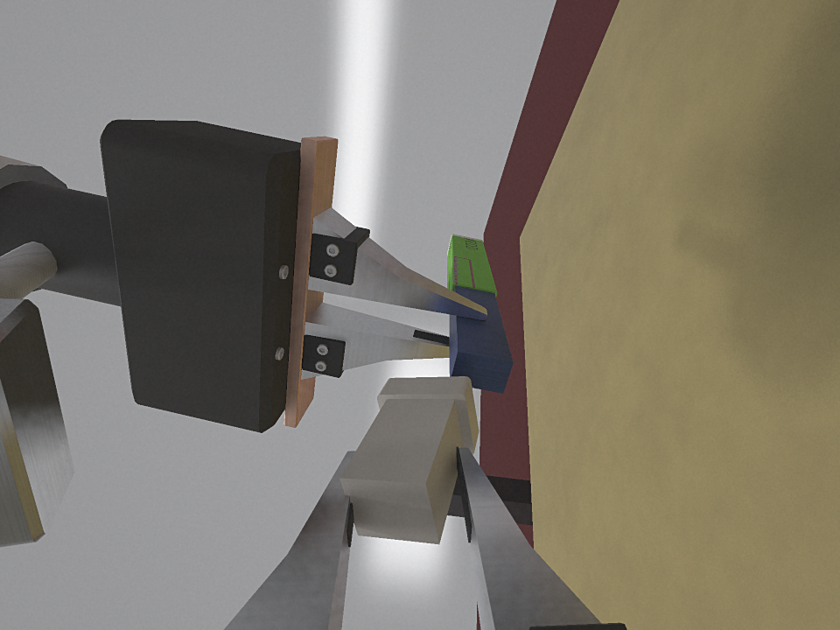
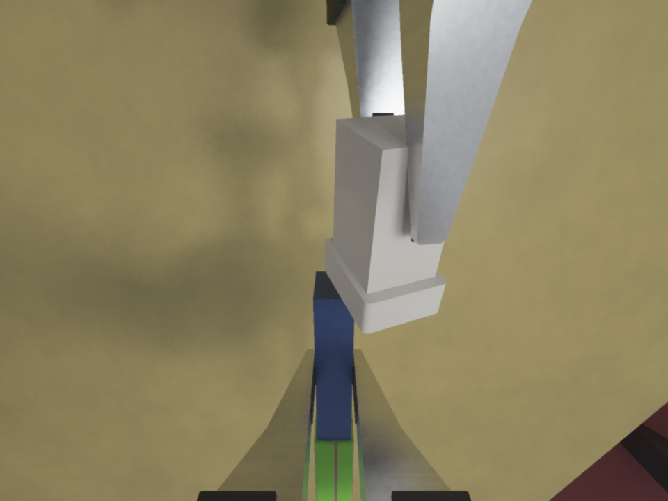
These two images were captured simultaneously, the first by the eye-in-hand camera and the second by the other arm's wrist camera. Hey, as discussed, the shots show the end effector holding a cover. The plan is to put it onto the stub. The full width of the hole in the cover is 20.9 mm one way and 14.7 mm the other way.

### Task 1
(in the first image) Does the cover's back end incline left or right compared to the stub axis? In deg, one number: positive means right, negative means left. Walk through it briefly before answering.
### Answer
Leading end at [433, 405]
30 mm back along its center line: [407, 467]
If it were straight, that would be at [429, 471]
The difference has a component of 22.0 px left
At about 3.56 px/mm, that's 22.0 / 3.56 = 6.2 mm
Its back end leans asin(6.2 / 30) = 12° that way, so its leading end points right
Answer: -12
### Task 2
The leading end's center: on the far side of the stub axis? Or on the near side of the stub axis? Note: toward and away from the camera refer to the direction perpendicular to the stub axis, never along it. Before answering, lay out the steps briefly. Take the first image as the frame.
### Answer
The first image: leading end at [433, 405], stub at [480, 373]
The second image: leading end at [377, 288], stub at [333, 284]
Let g be the gap along the axis, d the offset away from the first image's camera, and s the offset to the right in the first image
s ≈ -16.7 mm
In the first image it looks 9.2 mm out along the axis: 0.54 g + 0.84 d + 0.09 s = 9.2
In the second image it looks -1.3 mm out along the axis: 0.88 g + 0.12 d + 0.47 s = -1.3
Solving: g = 6.3 mm, d = 8.7 mm
Answer: Far side
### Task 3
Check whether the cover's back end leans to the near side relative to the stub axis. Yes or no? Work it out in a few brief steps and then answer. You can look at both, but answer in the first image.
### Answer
Leading end at [433, 405]
30 mm back along its center line: [407, 467]
If it were straight, that would be at [429, 471]
The difference has a component of 2.2 px to the near side
At about 2.71 px/mm, that's 2.2 / 2.71 = 0.8 mm
Its back end leans asin(0.8 / 30) = 2° that way, so its leading end points to the far side
Answer: Yes
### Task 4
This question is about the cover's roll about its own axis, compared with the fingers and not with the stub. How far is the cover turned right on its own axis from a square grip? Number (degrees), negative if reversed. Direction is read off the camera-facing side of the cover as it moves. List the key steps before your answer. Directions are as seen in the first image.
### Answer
Across its leading end, its midline runs from [393, 405] to [475, 405]
Square in the fingers, that would run from [392, 399] to [475, 412]
So it's rolled about 11° left
Answer: -11
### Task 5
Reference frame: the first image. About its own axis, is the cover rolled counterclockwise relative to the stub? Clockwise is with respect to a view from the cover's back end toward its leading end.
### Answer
Yes
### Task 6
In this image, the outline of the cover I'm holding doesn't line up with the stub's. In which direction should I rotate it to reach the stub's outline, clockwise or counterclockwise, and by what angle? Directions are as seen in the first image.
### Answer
Clockwise, 22°.
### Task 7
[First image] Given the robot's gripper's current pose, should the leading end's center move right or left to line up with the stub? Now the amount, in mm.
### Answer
Right, 16.7 mm
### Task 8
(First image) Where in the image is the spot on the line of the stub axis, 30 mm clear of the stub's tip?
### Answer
[488, 431]
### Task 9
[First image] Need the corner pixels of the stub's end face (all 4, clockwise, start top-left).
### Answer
[457, 351], [513, 362], [503, 393], [449, 383]
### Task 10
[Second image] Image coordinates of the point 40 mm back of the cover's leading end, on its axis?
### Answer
[394, 153]
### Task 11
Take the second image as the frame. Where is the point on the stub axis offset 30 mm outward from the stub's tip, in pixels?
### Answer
[333, 196]
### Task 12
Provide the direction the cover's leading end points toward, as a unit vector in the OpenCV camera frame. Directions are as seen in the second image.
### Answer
[-0.02, 0.82, 0.57]
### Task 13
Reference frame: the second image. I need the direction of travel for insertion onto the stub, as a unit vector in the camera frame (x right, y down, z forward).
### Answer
[0.00, 0.92, 0.39]
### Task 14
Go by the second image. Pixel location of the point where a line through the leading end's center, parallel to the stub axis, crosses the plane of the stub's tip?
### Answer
[376, 306]
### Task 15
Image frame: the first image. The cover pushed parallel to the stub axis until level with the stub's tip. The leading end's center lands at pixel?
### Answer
[433, 395]
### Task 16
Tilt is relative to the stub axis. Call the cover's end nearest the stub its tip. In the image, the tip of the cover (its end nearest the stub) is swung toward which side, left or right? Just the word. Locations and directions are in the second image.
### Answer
left
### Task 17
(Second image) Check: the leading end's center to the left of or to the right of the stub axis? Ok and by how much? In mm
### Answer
Right, 13.5 mm
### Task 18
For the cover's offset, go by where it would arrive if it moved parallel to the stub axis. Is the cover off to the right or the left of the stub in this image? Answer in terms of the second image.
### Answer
The right
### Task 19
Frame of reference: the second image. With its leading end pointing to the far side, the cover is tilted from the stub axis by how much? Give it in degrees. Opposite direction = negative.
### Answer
12
